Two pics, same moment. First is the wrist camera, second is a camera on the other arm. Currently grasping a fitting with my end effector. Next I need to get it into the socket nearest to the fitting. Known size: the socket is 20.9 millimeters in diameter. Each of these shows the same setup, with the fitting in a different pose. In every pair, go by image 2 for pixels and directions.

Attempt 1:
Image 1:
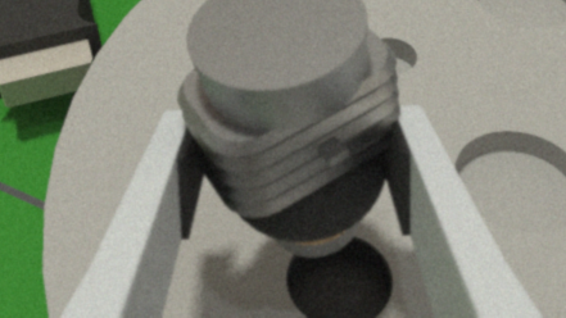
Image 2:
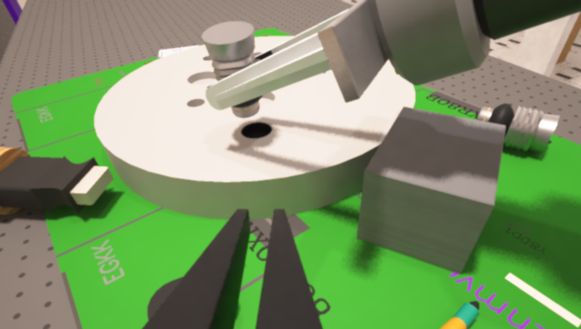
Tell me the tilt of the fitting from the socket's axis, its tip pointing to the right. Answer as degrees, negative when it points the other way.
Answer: 4

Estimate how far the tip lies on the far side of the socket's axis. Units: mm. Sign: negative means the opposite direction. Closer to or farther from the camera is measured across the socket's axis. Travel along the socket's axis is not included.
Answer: -3

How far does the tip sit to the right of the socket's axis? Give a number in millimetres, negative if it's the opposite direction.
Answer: -5

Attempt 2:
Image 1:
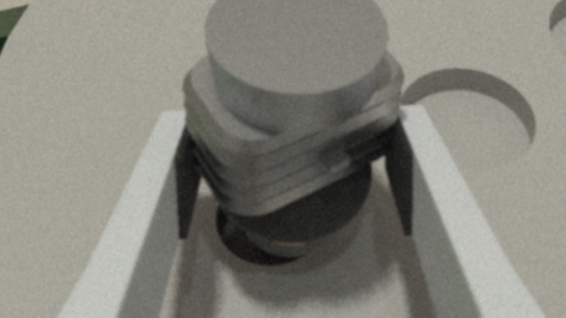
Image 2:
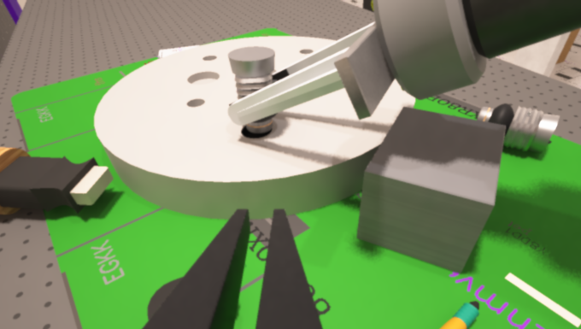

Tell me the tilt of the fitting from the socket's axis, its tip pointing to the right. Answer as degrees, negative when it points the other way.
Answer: -1

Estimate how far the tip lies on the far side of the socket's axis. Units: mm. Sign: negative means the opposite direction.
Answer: 2

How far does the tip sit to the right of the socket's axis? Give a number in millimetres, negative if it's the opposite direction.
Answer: 3
